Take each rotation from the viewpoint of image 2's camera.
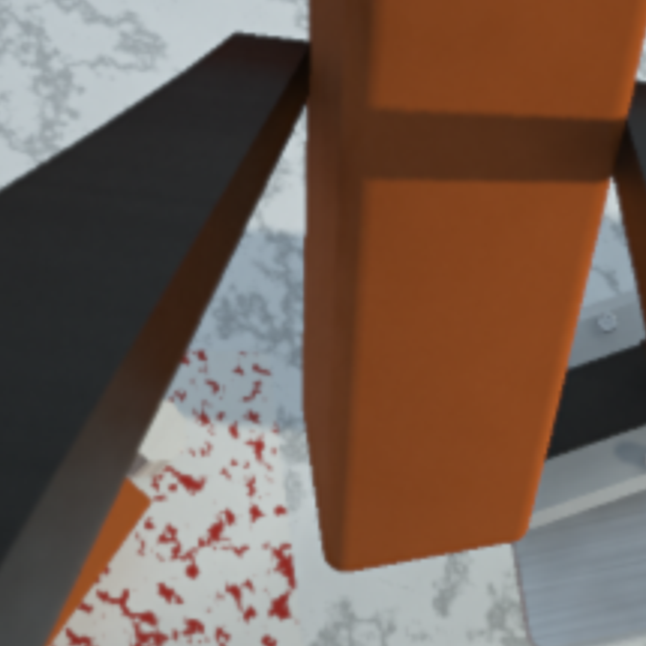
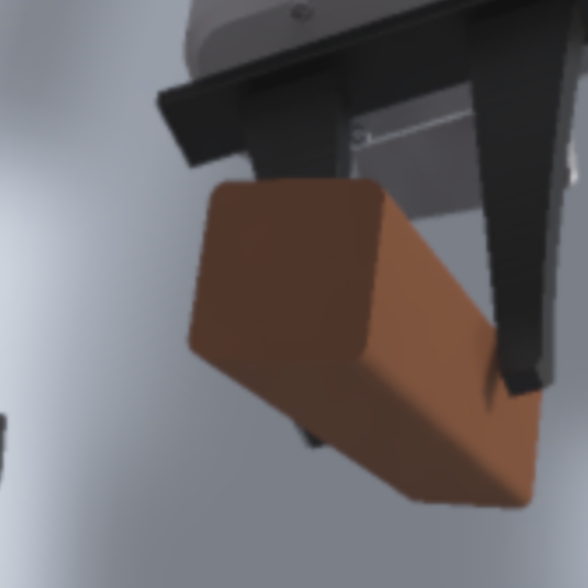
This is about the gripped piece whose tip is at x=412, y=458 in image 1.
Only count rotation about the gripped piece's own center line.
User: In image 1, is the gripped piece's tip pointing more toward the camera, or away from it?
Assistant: away

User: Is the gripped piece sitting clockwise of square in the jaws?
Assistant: yes
